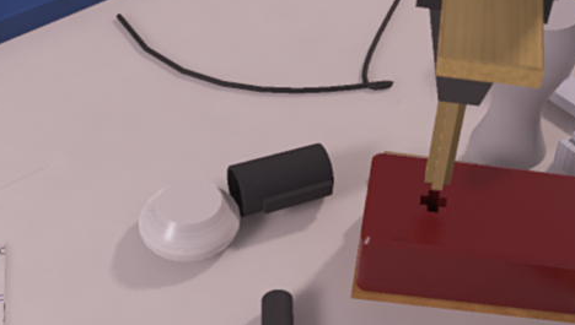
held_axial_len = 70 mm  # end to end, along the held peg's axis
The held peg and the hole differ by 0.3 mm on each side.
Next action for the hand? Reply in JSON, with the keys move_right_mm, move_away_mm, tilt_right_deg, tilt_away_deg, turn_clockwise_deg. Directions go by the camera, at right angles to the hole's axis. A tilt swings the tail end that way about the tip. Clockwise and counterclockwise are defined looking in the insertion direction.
{"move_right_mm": 0.0, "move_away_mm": 0.0, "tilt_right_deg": 0, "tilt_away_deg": 0, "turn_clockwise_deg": 0}
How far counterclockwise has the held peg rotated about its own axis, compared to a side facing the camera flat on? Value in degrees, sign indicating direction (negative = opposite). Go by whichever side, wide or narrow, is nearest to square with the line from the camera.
5
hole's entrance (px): [433, 201]
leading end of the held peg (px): [437, 180]
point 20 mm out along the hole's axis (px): [440, 165]
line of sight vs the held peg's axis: 38°
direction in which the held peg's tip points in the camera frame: [-0.14, 0.71, 0.69]
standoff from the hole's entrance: 12 mm
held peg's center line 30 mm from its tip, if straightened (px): [448, 122]
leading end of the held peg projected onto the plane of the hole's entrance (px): [433, 201]
